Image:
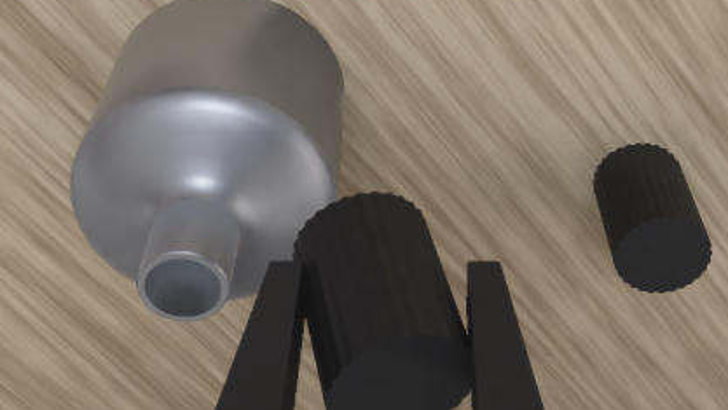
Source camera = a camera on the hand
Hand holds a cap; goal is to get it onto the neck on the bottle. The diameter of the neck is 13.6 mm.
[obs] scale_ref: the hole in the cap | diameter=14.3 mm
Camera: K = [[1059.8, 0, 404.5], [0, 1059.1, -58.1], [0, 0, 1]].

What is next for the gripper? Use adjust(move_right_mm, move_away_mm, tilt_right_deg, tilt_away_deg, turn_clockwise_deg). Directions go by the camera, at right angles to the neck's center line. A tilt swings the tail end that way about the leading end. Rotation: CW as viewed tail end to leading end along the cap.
adjust(-23.2, 22.3, -15, -4, 0)
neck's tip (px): (182, 288)
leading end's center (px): (360, 242)
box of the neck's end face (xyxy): [136, 252, 229, 323]
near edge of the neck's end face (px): (186, 252)
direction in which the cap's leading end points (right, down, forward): [-0.25, -0.52, 0.82]
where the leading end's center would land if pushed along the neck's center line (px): (362, 187)
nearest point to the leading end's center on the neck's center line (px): (168, 347)
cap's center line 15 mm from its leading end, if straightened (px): (357, 330)
